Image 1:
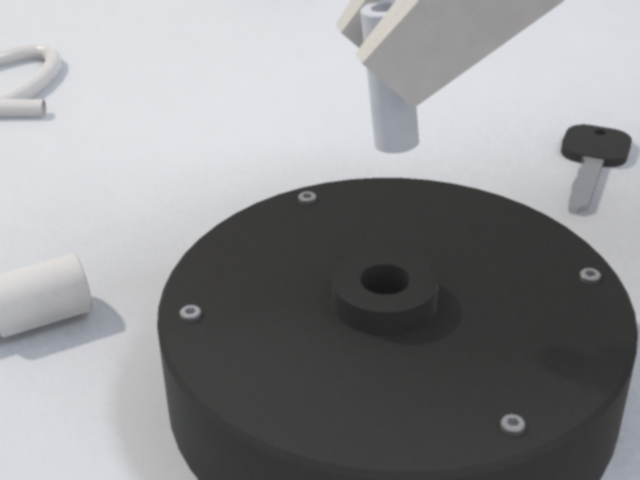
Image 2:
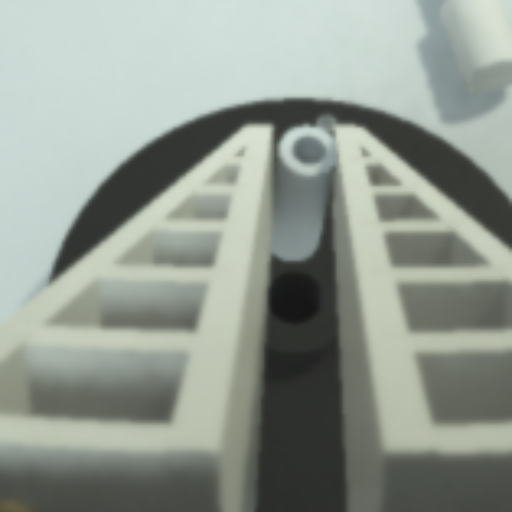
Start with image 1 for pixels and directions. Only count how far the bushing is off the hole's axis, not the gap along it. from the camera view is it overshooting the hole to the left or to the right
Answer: to the right

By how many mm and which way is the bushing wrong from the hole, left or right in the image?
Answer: 2 mm right

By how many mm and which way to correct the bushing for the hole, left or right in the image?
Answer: 2 mm left

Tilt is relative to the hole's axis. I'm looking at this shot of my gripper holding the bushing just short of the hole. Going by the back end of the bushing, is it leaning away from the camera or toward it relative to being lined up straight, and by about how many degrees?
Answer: Away from the camera, 3°

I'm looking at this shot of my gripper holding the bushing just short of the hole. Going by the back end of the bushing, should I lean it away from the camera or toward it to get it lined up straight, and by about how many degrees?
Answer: Toward the camera, 3°

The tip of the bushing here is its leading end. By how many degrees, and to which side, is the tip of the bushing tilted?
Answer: 6° to the right
